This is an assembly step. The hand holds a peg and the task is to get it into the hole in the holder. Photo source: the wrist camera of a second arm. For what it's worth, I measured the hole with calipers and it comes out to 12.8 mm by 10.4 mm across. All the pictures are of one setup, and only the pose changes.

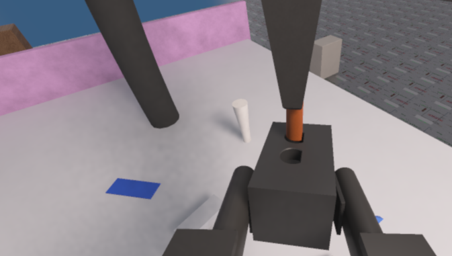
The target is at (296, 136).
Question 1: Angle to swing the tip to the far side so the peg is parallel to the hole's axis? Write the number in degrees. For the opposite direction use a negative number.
0

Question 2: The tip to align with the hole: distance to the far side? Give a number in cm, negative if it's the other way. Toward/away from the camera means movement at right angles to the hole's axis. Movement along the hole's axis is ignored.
0.0

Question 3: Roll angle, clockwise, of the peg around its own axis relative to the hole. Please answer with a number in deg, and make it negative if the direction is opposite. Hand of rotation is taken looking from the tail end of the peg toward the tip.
0

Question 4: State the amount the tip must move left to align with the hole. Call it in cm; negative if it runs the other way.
0.0

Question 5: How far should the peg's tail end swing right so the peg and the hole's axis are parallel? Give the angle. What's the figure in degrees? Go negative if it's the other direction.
0

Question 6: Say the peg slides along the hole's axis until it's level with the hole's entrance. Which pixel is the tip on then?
(296, 136)

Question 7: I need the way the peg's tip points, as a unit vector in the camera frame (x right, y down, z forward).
[0.01, 0.88, 0.48]

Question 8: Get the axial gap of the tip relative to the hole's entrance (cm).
0.0 cm

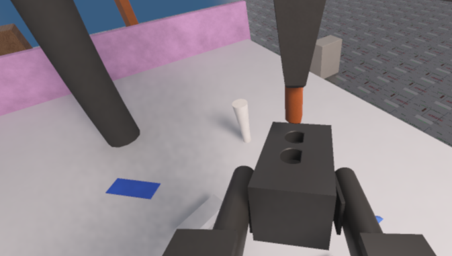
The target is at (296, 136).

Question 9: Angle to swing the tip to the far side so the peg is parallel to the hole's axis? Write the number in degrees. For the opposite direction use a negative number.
1

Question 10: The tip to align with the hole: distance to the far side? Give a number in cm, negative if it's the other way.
0.2

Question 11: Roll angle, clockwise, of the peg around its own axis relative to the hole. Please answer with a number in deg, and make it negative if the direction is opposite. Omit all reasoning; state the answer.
1

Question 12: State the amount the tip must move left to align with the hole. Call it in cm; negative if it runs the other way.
0.0

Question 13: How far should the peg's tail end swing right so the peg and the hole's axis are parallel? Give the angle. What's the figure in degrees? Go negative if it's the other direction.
1

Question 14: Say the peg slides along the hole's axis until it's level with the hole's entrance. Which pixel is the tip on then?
(295, 139)

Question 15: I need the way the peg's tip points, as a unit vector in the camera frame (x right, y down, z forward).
[0.02, 0.89, 0.46]

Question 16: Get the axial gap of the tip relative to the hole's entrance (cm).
1.2 cm

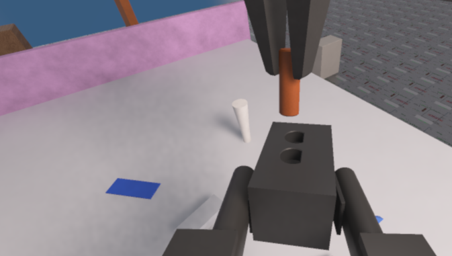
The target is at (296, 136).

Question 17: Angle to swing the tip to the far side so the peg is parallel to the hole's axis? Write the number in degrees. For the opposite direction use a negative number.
5

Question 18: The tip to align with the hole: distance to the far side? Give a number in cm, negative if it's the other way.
0.0

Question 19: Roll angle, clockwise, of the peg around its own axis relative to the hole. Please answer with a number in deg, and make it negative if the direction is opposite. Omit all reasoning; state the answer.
-35

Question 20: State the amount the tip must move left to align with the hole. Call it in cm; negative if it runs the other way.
-0.4

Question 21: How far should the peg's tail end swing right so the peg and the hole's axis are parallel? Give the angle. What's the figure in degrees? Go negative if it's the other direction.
-1

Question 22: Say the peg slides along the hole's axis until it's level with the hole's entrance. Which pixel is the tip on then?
(289, 136)

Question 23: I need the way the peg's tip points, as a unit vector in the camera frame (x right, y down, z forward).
[0.00, 0.92, 0.40]

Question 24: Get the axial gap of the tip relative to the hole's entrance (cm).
1.4 cm

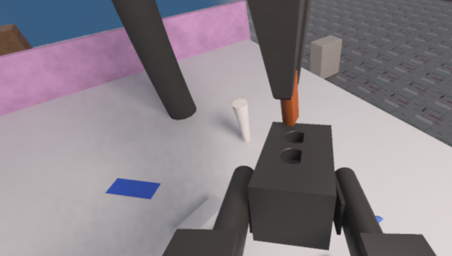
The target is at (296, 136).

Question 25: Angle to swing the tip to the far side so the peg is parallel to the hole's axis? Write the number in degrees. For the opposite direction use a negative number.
-13

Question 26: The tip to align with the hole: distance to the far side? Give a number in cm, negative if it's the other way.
-1.5

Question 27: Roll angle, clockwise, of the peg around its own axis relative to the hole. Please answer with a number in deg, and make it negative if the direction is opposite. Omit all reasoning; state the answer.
16

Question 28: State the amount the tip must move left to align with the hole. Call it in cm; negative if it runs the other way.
-0.3

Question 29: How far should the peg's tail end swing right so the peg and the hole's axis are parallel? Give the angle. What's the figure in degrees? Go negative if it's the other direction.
3

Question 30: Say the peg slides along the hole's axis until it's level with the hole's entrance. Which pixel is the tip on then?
(291, 124)

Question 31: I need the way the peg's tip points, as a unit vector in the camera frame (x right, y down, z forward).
[0.09, 0.74, 0.66]

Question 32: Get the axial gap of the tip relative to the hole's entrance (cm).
0.2 cm

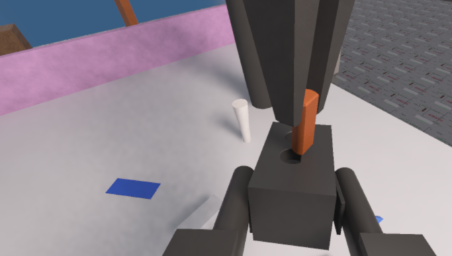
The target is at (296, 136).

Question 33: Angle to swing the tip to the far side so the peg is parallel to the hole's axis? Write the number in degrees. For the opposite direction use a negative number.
-17

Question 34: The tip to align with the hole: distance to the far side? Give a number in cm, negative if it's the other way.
1.3

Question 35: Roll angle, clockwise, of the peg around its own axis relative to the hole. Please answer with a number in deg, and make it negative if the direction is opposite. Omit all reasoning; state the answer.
31

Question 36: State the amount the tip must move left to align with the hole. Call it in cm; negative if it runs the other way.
0.4

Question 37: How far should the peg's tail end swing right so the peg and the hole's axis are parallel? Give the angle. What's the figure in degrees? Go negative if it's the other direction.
-1

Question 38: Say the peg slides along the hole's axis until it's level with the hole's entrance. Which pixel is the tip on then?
(302, 149)

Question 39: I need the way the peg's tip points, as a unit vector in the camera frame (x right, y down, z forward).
[0.02, 0.70, 0.72]

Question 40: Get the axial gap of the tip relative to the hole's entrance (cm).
0.2 cm

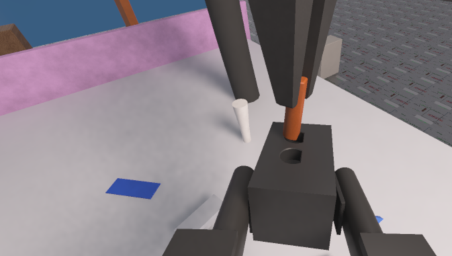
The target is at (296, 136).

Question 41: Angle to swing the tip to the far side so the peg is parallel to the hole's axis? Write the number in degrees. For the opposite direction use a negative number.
1

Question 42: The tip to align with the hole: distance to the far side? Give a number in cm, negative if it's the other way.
0.0

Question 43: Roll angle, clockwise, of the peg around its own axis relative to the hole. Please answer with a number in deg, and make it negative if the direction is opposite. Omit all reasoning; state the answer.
8

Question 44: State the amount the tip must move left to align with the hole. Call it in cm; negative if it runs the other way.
-0.2

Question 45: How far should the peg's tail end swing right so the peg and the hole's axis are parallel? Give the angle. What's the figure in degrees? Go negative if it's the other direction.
-6

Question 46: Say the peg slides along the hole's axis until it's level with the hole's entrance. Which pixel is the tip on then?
(292, 136)

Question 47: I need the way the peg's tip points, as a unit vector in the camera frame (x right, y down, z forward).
[-0.09, 0.88, 0.48]

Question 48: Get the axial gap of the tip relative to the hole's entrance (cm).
0.1 cm

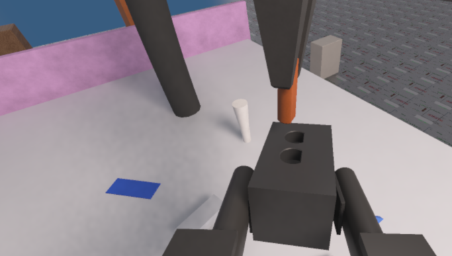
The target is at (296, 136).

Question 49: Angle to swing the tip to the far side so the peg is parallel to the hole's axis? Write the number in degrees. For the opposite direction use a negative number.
0

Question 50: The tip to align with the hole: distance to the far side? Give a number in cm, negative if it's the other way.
-0.1

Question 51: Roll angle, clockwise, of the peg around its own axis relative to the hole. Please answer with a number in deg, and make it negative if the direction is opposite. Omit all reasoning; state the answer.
11

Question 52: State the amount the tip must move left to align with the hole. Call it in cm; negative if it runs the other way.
-0.5

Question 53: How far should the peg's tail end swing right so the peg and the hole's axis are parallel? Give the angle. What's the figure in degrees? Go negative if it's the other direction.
-2

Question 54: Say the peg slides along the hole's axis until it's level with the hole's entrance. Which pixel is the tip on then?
(287, 135)

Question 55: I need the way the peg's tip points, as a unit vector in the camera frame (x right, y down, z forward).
[-0.02, 0.87, 0.49]

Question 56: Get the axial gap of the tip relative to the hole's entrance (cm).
1.0 cm

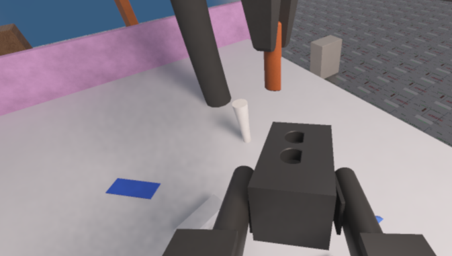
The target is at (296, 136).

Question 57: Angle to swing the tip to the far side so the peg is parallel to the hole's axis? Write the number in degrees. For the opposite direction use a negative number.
2

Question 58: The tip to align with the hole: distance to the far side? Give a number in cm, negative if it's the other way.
-0.8

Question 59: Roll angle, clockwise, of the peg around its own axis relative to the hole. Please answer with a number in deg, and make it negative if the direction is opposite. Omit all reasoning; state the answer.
-10

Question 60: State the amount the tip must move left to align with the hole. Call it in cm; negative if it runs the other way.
-1.2

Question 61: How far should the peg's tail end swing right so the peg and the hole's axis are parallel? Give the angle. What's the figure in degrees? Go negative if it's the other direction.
-1

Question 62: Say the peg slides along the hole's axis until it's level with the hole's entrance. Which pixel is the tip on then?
(276, 129)

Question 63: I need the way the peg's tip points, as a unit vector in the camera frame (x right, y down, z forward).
[0.00, 0.89, 0.46]

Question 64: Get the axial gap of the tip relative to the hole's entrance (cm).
2.6 cm
